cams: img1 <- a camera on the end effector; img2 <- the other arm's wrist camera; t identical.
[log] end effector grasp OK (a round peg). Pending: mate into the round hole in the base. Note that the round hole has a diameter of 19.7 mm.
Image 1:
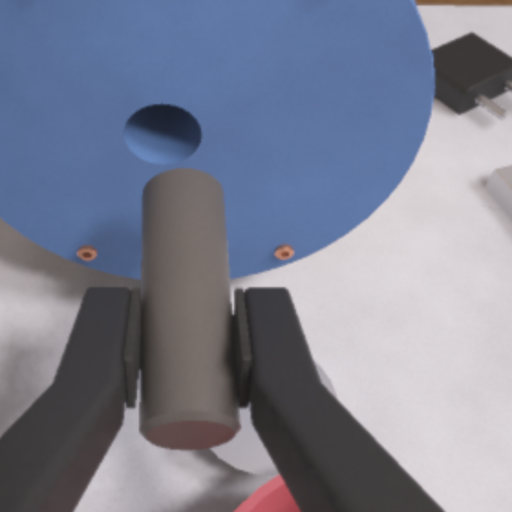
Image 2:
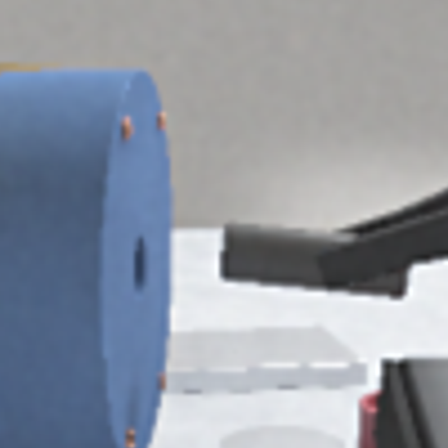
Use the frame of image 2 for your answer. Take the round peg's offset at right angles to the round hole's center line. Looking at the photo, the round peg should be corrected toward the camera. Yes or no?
Yes
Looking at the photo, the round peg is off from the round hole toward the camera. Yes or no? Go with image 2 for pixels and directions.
No
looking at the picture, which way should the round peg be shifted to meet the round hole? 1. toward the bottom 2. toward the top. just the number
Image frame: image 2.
1
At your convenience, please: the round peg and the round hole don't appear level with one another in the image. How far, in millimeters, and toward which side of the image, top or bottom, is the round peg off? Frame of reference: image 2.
Toward the top, 5.4 mm
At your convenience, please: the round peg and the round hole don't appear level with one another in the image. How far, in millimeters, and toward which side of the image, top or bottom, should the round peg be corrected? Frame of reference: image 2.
Toward the bottom, 5.4 mm
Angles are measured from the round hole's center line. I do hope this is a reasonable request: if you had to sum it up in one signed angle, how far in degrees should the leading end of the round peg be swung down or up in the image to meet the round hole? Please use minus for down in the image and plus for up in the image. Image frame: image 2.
-4.2°
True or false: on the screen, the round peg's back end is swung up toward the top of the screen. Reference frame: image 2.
False
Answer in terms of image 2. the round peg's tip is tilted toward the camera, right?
yes
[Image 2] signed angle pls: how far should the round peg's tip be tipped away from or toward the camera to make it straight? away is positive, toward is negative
+1.9°
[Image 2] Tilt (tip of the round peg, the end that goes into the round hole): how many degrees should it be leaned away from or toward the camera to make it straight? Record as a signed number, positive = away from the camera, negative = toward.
1.9°
